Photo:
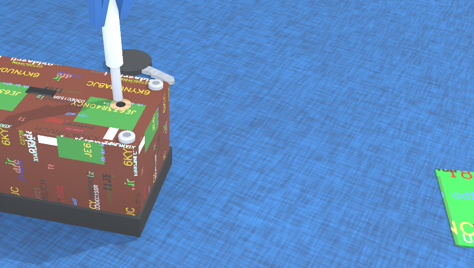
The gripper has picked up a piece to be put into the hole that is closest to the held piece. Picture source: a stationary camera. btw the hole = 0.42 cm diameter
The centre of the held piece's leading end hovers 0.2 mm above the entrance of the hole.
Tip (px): (118, 99)
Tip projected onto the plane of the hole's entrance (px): (118, 100)
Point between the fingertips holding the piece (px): (108, 20)

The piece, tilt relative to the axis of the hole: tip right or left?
Right

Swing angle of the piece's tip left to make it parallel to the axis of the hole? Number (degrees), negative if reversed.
2.2
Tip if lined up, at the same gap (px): (120, 104)
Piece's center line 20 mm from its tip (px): (114, 59)
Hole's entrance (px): (120, 104)

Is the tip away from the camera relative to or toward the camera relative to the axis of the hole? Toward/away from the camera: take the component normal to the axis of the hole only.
Away

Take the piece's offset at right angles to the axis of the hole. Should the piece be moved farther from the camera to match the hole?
No
